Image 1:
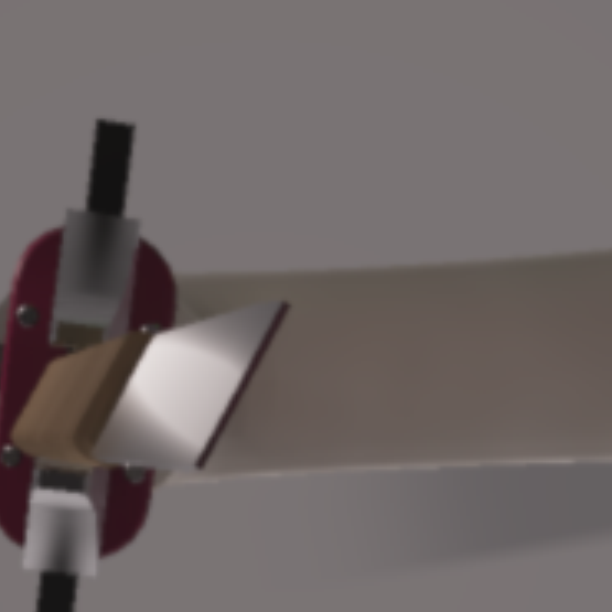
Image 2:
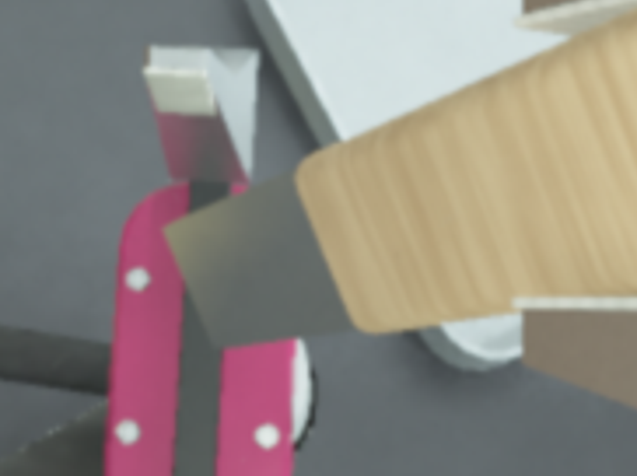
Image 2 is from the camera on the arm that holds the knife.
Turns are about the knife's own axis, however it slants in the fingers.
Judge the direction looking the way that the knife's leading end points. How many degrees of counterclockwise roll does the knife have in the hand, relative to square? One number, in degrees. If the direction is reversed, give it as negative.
22

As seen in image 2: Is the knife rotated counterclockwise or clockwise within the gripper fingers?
Counterclockwise
